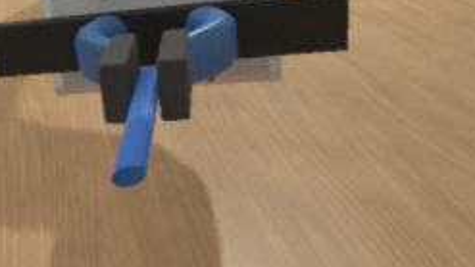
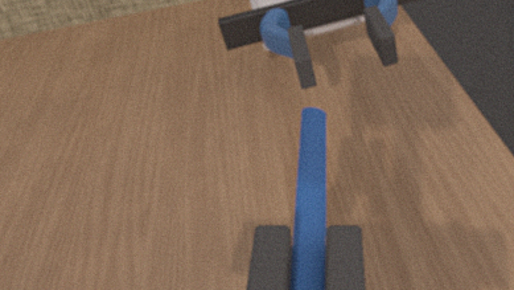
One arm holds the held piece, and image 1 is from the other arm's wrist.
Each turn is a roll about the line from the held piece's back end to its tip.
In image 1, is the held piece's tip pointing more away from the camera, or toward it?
Toward
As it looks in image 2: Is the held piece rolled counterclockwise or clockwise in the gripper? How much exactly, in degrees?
Clockwise, 19 degrees
